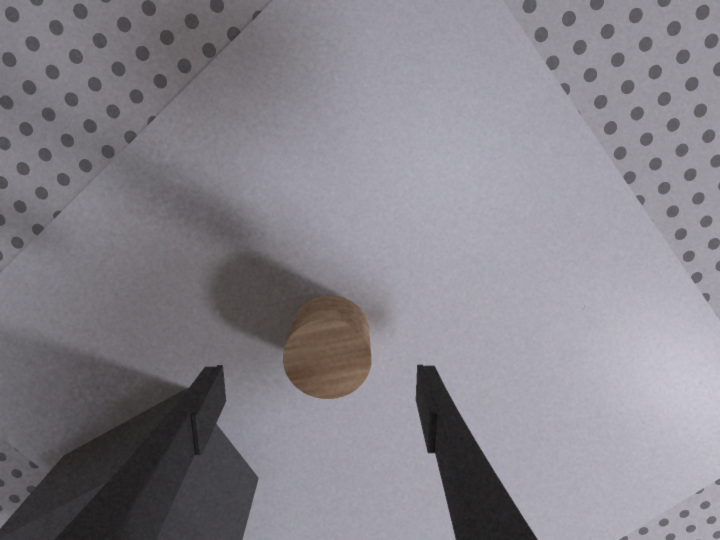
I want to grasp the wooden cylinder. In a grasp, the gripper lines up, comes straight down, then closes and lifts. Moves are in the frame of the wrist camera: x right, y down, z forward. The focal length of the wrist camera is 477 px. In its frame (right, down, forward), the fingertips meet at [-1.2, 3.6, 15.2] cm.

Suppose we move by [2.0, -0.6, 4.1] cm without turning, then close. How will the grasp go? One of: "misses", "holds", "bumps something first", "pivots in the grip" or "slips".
bumps something first

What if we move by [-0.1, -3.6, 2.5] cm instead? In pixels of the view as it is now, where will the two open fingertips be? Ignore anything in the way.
[242, 270] and [406, 270]

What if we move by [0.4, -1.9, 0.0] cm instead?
[237, 323] and [428, 322]

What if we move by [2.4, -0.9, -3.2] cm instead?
[285, 377] and [526, 376]

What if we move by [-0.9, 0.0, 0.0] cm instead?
[196, 382] and [387, 382]

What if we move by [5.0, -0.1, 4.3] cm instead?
[377, 355] and [525, 354]

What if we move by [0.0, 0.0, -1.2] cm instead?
[213, 392] and [420, 391]

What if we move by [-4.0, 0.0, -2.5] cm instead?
[47, 405] and [278, 404]

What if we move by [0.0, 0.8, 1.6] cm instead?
[238, 394] and [410, 393]
